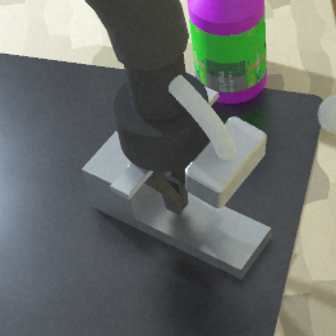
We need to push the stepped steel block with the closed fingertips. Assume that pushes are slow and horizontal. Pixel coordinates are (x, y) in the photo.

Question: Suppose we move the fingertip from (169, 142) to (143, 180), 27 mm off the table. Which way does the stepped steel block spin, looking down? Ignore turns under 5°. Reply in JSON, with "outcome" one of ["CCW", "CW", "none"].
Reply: {"outcome": "CCW"}
